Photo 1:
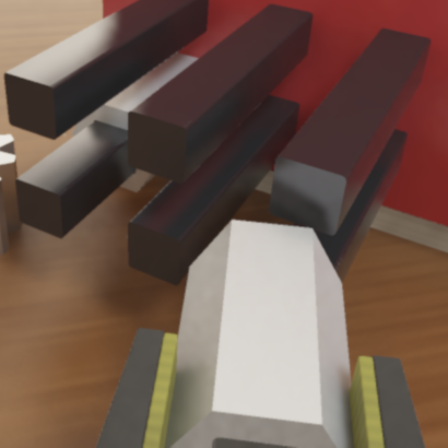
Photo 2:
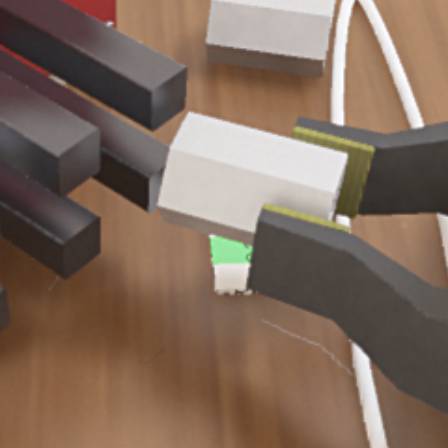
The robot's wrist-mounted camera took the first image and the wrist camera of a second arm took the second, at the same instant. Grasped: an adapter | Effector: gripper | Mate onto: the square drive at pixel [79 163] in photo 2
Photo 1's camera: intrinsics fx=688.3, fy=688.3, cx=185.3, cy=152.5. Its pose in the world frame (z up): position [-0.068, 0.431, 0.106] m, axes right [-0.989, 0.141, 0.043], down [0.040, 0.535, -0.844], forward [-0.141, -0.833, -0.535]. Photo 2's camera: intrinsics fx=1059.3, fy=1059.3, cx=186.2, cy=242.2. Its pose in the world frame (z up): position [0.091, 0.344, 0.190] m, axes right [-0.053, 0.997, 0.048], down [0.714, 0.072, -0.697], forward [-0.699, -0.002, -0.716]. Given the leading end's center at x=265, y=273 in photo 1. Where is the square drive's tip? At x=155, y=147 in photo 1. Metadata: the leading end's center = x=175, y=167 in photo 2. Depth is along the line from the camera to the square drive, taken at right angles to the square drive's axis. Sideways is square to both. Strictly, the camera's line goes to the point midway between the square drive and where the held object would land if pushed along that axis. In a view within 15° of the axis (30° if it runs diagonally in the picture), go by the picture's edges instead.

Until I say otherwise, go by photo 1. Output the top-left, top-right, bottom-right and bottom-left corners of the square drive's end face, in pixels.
x=127, y=109, x=186, y=128, x=183, y=184, x=127, y=165
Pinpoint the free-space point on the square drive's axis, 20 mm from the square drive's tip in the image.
x=96, y=200
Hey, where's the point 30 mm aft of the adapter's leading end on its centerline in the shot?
x=260, y=416
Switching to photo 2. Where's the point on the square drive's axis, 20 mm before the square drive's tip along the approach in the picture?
x=149, y=206
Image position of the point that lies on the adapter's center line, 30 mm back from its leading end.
x=296, y=200
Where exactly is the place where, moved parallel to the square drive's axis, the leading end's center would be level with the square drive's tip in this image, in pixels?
x=157, y=157
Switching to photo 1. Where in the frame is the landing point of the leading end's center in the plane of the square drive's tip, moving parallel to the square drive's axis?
x=276, y=256
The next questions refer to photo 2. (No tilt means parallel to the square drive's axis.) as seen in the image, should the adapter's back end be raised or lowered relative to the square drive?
it should be lowered.
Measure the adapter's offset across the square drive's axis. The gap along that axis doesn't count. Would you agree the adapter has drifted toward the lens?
No
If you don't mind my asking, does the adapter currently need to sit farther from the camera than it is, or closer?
closer
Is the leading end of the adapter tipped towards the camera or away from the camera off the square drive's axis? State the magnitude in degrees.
towards, 15.4 degrees
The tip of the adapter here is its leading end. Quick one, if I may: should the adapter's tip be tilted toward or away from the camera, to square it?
Away
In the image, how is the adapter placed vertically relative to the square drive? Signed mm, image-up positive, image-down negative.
+10 mm
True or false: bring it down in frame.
True
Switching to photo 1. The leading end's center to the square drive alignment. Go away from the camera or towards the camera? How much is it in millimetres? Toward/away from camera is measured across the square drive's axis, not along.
towards, 1 mm
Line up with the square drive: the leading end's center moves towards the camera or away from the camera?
towards
